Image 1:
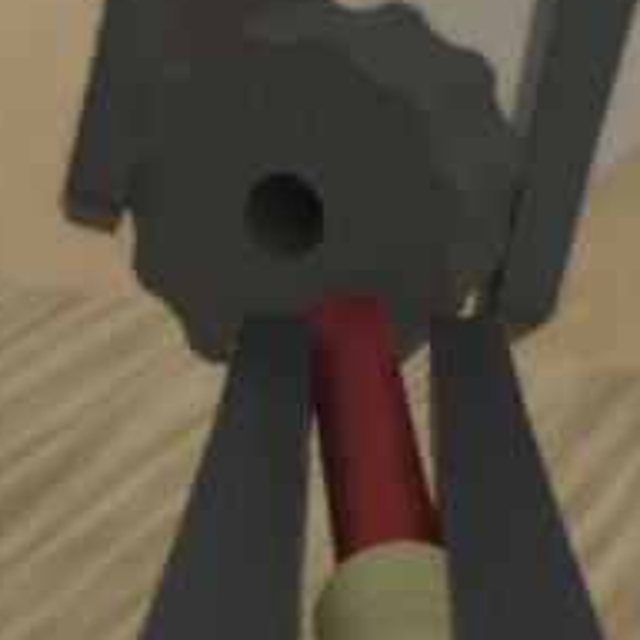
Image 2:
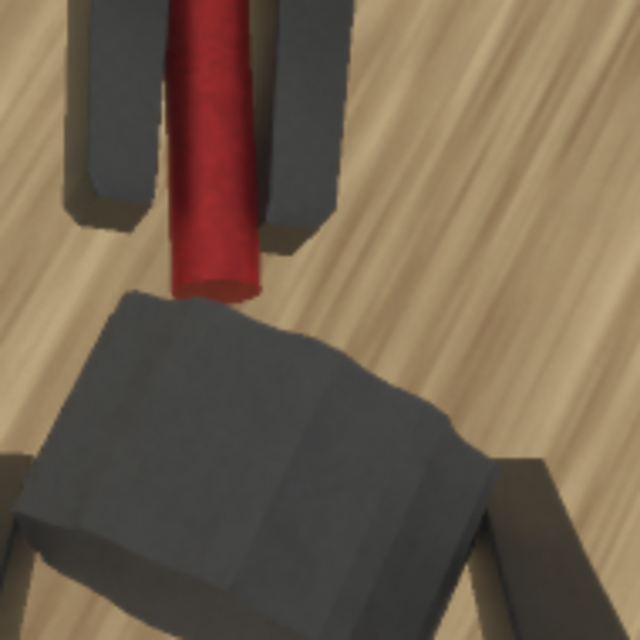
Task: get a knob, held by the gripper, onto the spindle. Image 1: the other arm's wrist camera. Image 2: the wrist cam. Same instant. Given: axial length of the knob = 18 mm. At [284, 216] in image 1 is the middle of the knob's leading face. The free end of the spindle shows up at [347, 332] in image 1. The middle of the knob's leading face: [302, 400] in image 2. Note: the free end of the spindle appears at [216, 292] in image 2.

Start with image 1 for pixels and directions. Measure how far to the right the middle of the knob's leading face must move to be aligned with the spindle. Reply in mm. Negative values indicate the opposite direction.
3.7
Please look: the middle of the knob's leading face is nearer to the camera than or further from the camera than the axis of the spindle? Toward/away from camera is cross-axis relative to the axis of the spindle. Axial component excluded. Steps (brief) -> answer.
Image 1: leading end at [284, 216], spindle at [347, 332]
Image 2: leading end at [302, 400], spindle at [216, 292]
Let g be the gap along the axis, d the offset away from image 1's camera, and s the offset to the right in image 1
s ≈ -3.7 mm
In image 1 it looks 10.8 mm out along the axis: 0.44 g - 0.9 d - 0.02 s = 10.8
In image 2 it looks 8.5 mm out along the axis: 0.96 g + 0.26 d - 0.12 s = 8.5
Solving: g = 10.3 mm, d = -6.9 mm
So: nearer
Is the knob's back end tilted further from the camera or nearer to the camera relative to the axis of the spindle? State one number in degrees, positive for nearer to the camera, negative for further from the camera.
-11
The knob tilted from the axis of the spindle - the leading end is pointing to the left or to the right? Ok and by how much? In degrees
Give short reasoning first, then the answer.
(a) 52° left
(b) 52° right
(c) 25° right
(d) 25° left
Leading end at [284, 216]
10 mm back along its center line: [329, 187]
If it were straight, that would be at [279, 173]
The difference has a component of 47.7 px to the right
At about 11.04 px/mm, that's 47.7 / 11.04 = 4.3 mm
Its back end leans asin(4.3 / 10) = 25° that way, so its leading end points to the left
So: d
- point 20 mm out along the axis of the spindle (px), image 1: [329, 237]
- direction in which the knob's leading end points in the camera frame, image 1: [-0.38, 0.23, -0.90]
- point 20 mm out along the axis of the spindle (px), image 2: [226, 540]
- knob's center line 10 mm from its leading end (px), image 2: [247, 516]
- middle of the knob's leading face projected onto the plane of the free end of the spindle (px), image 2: [296, 272]
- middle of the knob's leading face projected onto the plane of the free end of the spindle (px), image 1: [291, 264]
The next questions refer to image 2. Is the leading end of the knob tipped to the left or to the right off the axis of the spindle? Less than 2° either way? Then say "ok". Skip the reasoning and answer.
right
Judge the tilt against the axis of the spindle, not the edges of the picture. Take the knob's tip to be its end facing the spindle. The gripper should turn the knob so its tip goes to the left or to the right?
So the tip goes to the left.
